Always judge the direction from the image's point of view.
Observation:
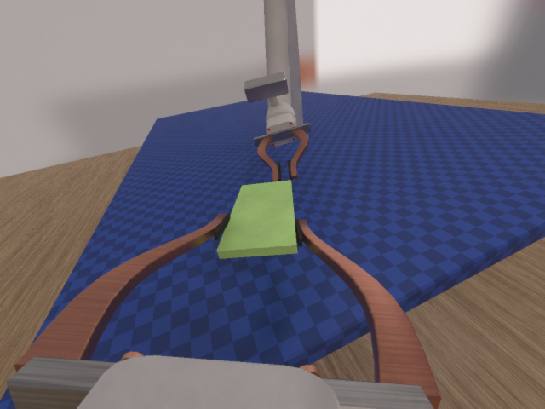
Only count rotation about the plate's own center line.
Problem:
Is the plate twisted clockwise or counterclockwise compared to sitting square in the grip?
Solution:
counterclockwise
